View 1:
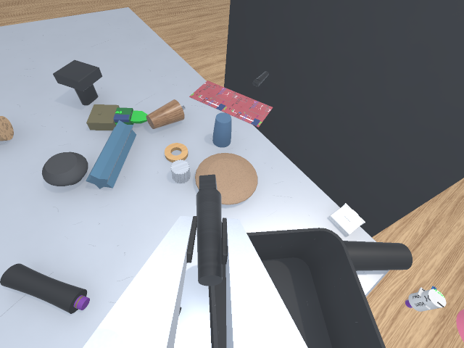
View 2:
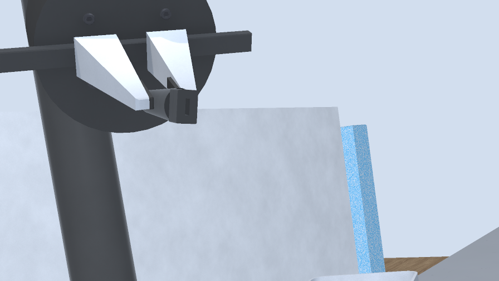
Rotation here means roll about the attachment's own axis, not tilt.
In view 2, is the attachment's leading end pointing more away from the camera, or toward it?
toward
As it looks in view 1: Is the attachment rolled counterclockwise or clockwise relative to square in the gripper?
counterclockwise
